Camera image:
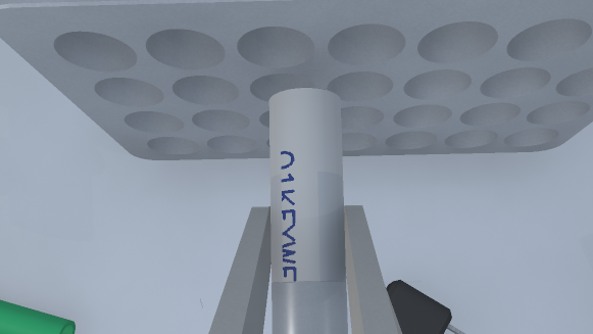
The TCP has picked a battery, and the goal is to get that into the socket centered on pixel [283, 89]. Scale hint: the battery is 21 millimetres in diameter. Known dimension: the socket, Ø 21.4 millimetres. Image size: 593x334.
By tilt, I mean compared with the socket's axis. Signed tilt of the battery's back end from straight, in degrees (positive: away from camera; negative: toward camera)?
+4°
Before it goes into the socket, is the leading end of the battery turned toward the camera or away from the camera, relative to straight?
toward
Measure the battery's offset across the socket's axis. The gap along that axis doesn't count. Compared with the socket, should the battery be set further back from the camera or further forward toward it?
Further back
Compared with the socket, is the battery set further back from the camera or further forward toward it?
Further forward
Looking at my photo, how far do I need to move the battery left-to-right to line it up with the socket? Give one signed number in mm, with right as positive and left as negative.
-7 mm
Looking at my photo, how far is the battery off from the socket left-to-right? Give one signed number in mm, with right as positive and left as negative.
+7 mm
